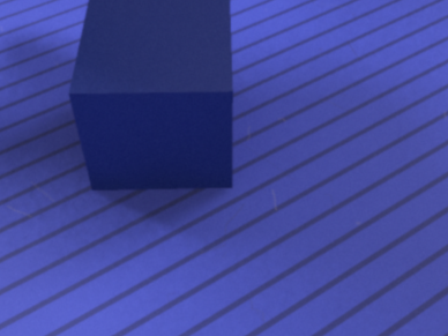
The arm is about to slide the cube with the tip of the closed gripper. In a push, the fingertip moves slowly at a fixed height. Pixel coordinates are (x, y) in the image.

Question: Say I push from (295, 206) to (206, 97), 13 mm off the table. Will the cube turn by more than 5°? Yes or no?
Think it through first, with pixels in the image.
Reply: In the image, it goes mostly up.
The center of mass is at (161, 90). Projected to the push's height, it's at (163, 108).
The push's line passes right of the center of mass.
Pushing up, right of the center of mass, turns it counterclockwise.
Answer: Yes
